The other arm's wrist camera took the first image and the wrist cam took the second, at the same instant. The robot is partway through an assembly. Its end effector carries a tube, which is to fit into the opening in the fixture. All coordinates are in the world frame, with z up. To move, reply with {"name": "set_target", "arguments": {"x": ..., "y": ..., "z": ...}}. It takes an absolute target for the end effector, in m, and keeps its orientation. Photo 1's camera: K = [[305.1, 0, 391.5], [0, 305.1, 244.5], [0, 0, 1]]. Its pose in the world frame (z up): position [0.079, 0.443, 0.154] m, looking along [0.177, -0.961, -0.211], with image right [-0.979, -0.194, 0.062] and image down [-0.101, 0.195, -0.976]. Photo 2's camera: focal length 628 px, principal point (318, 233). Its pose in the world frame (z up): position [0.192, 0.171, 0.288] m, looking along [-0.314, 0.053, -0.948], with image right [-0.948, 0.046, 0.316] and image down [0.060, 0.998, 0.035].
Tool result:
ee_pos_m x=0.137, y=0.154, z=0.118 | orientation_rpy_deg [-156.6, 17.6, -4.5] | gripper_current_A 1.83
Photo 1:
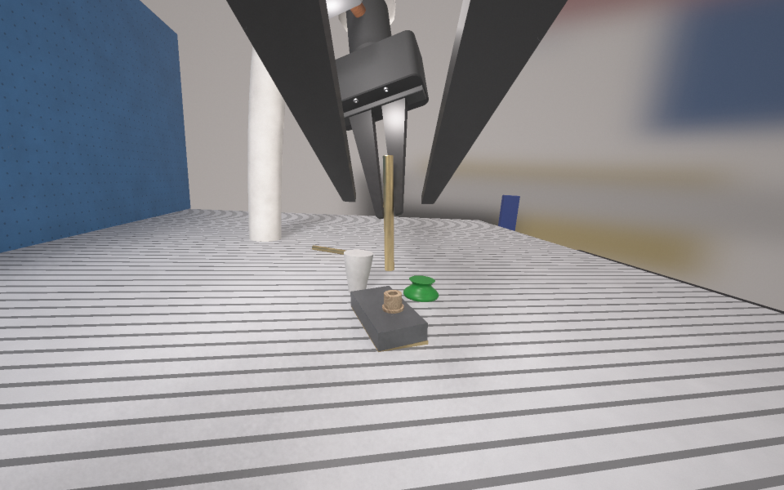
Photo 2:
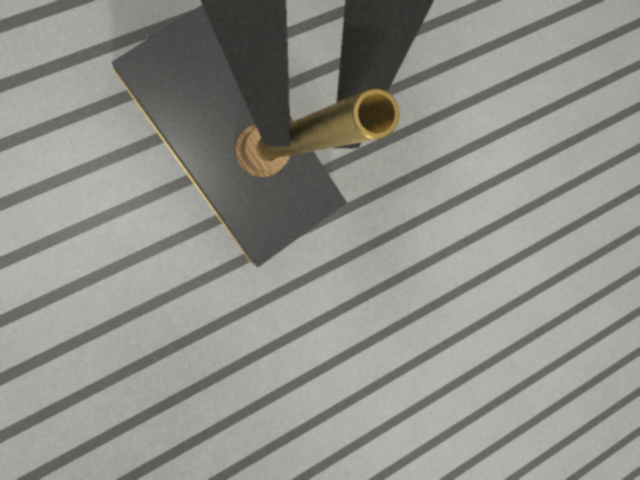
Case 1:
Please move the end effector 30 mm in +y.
{"name": "set_target", "arguments": {"x": 0.137, "y": 0.184, "z": 0.118}}
